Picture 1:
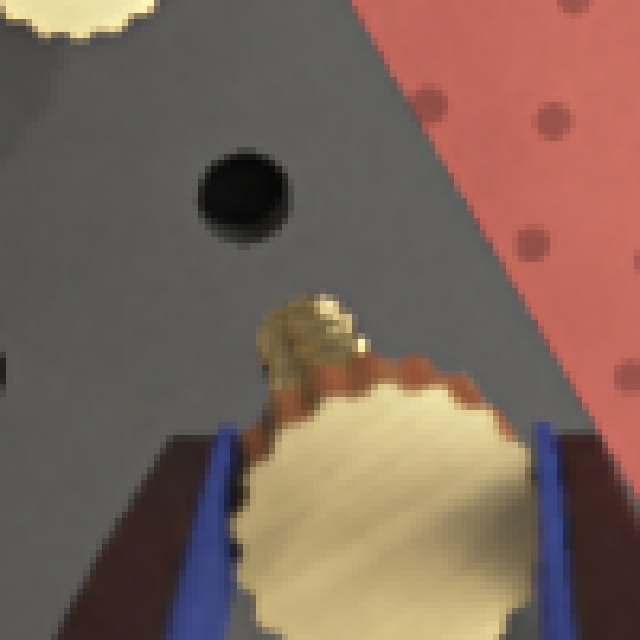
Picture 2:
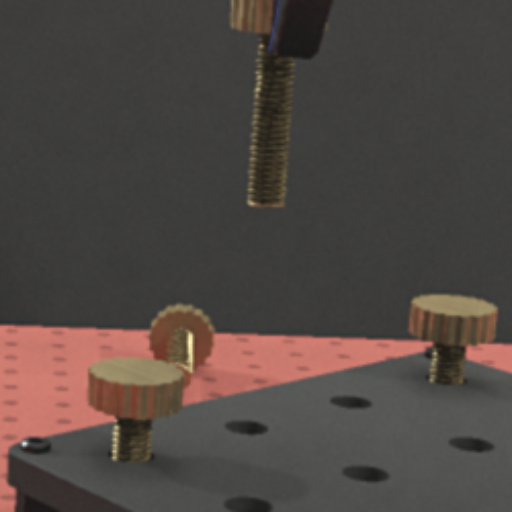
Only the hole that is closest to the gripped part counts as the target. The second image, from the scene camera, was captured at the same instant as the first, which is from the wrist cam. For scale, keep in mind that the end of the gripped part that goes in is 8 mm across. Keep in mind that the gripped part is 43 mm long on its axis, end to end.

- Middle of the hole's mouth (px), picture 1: (244, 198)
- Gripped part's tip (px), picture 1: (306, 342)
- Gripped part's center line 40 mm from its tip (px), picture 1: (383, 518)
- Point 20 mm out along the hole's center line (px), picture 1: (265, 247)
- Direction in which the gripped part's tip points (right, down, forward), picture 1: [-0.21, -0.23, 0.95]
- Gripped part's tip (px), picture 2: (266, 204)
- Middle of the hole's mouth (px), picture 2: (246, 427)
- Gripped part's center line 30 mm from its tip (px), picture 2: (276, 59)
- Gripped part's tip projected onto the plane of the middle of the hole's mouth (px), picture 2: (249, 427)
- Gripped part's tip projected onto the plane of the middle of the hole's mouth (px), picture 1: (246, 204)
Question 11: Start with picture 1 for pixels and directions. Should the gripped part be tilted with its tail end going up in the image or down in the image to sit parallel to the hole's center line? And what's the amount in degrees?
Down, 0.4°
